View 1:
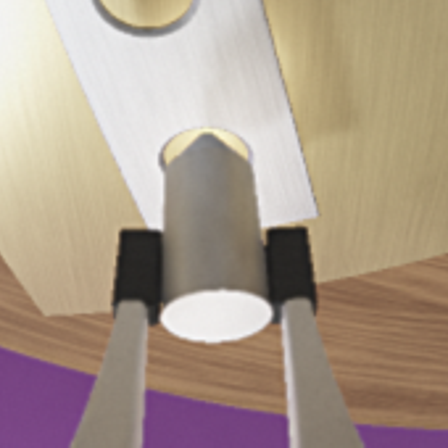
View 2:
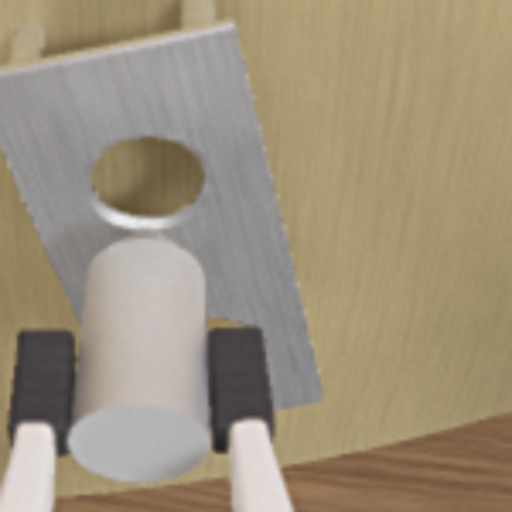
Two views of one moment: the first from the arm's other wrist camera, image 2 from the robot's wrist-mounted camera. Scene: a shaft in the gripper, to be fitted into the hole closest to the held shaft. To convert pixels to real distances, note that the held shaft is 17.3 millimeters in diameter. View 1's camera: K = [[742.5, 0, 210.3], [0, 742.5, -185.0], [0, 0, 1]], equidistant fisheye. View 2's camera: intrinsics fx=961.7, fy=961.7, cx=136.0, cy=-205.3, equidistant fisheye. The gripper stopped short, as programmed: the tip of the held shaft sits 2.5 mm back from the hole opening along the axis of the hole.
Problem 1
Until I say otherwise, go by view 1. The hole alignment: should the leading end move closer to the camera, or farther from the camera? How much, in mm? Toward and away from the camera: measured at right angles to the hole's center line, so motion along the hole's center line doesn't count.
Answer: farther, 9.1 mm

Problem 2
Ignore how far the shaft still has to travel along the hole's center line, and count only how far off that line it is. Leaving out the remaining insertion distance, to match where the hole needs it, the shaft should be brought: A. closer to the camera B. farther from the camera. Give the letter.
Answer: B

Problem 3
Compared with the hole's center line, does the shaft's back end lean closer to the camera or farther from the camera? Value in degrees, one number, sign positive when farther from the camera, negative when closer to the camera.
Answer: 4
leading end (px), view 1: (207,138)
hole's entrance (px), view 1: (206,161)
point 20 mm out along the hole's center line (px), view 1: (206,233)
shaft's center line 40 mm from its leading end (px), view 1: (216,310)
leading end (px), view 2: (146,236)
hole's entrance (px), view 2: (148,184)
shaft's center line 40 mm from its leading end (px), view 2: (139,437)
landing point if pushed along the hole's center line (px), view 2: (146,225)
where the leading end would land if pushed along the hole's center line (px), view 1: (206,129)

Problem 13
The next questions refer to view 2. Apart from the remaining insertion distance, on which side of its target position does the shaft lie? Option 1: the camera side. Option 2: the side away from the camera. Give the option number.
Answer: 2

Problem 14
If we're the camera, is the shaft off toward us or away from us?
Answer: away from us
